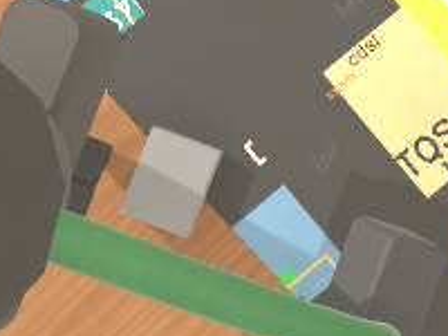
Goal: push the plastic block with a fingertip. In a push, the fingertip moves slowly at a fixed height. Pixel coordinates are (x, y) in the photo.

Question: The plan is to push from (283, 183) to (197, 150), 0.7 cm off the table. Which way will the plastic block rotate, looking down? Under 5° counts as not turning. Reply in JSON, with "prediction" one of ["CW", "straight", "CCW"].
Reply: {"prediction": "CCW"}
